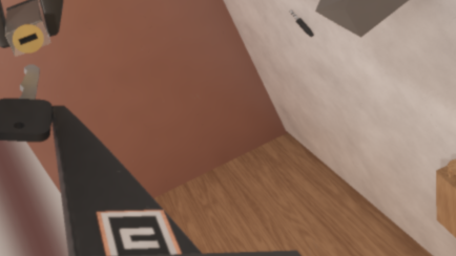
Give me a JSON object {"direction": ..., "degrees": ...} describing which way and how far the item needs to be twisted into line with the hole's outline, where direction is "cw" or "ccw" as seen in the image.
{"direction": "ccw", "degrees": 21.6}
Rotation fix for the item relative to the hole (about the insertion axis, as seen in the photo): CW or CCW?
CCW
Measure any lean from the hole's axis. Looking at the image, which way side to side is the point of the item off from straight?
Right
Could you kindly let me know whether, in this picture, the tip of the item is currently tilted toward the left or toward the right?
The tip is tilted toward the right.
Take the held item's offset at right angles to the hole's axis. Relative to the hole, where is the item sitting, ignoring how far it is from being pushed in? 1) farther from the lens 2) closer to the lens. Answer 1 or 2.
1
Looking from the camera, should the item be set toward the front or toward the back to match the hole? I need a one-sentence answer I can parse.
It should be set toward the front.
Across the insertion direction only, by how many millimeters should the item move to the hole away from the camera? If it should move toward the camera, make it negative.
-14 mm
